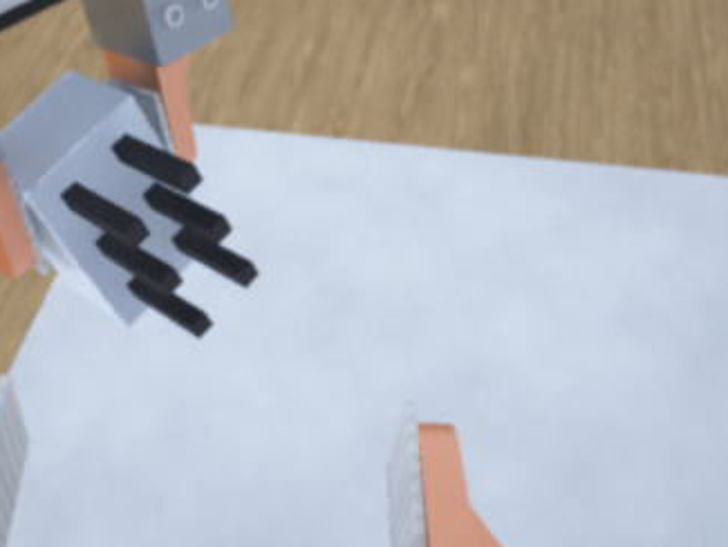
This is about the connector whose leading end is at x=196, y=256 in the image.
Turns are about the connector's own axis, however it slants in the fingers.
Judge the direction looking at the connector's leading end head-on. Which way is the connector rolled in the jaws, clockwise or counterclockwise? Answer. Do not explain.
counterclockwise

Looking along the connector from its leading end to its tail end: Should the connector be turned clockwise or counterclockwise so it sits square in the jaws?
clockwise

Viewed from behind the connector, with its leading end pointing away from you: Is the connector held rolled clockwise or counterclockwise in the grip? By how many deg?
14° clockwise

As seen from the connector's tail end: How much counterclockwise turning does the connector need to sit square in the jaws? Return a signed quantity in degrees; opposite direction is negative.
14
